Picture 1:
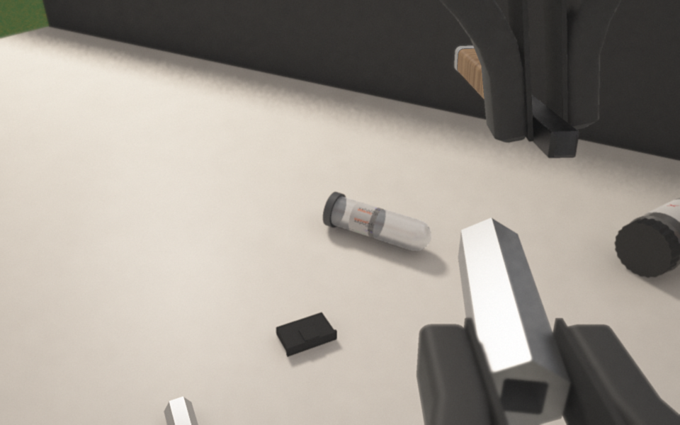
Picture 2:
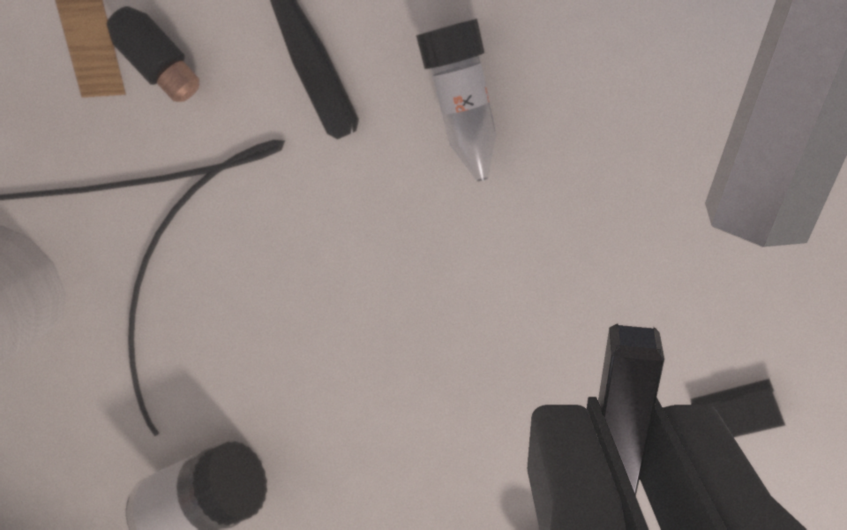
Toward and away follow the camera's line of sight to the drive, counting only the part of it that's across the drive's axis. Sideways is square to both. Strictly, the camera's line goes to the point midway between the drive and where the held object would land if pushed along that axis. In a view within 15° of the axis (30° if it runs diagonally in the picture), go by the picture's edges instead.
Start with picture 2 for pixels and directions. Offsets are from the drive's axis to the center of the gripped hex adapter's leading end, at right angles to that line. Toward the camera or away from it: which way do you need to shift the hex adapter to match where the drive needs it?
Toward

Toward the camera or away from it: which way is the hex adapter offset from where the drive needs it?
Away

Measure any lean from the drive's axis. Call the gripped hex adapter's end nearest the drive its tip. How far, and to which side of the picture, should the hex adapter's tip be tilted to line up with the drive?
6.2° to the right

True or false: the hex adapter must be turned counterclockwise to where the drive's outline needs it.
True

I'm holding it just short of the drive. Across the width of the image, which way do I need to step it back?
To the left.

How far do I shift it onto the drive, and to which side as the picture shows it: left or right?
11 mm to the left
